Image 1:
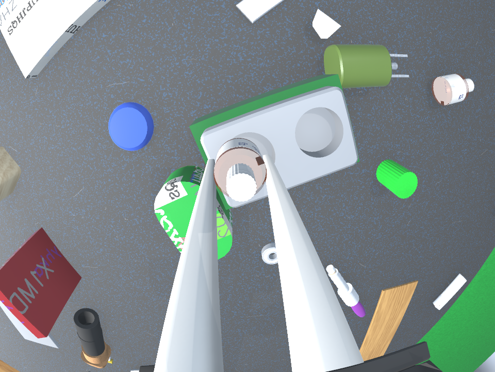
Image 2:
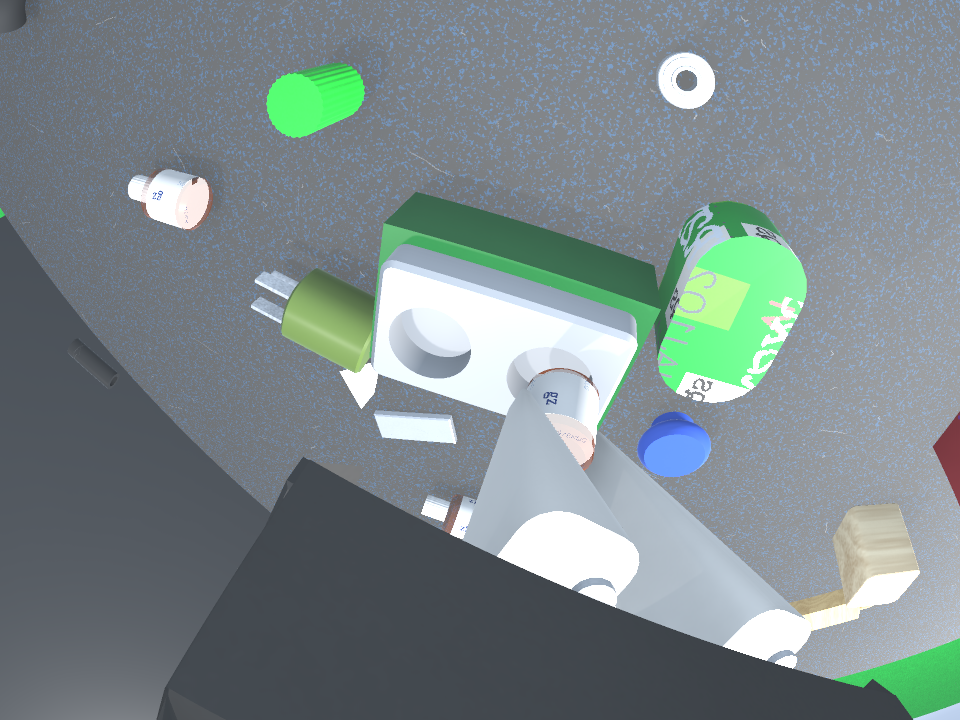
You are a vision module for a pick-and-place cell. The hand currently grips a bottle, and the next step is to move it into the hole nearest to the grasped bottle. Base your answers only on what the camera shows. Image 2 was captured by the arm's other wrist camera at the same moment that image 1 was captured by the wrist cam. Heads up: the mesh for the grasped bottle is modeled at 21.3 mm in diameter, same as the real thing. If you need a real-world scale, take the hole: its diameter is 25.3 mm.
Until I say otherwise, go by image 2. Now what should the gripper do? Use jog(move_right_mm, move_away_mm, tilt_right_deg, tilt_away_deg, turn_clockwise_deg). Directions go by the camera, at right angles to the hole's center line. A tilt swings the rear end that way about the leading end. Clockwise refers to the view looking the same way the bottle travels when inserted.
jog(-4.5, -2.4, 1, -1, 0)
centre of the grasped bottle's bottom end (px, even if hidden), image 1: [238, 158]
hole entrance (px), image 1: [249, 158]
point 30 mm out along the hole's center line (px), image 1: [254, 180]
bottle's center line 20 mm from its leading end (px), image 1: [240, 171]
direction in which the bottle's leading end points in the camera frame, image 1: [-0.05, -0.36, 0.93]
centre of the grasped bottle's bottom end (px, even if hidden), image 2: [563, 392]
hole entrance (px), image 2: [549, 382]
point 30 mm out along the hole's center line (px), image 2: [534, 459]
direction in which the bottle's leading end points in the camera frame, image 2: [0.23, -0.61, 0.76]
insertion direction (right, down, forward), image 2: [0.22, -0.59, 0.77]
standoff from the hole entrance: 0.3 mm
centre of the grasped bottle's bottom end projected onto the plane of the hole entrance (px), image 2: [563, 391]
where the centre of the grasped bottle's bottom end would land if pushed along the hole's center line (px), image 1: [238, 158]
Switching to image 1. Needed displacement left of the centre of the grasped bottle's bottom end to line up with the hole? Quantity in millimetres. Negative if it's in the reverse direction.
-5.1
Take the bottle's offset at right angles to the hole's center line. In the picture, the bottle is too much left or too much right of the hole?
Too much left
